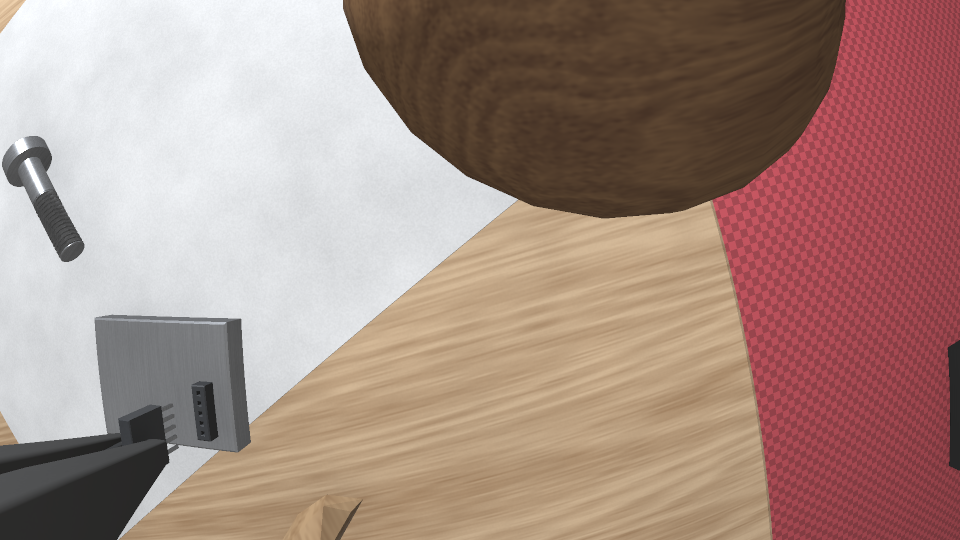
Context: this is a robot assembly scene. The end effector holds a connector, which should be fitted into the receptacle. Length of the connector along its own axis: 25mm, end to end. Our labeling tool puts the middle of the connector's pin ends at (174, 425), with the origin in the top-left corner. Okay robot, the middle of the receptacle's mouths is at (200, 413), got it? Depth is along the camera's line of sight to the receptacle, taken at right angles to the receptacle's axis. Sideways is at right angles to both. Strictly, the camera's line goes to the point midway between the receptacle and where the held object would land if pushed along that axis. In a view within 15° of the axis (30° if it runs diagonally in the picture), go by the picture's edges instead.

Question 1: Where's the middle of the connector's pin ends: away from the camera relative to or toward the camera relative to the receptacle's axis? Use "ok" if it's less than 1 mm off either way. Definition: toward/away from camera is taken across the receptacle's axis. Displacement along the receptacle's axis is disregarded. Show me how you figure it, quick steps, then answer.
Tip at (174, 425), receptacle at (200, 413)
Gap along the axis ≈ 9.6 mm
Pushed straight in, it lands at (189, 417)
Its miss has a component of 11.7 px away from the camera
Scale that way ≈ 2.27 px/mm
Offset = 11.7 / 2.27 = 5.2 mm
Final answer: away

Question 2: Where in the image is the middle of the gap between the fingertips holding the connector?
(145, 445)

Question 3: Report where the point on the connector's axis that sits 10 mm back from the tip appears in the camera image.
(157, 435)

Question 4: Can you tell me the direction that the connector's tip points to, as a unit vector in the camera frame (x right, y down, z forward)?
[0.02, -0.04, 1.00]

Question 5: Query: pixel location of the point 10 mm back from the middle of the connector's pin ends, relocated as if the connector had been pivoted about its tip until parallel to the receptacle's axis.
(157, 435)
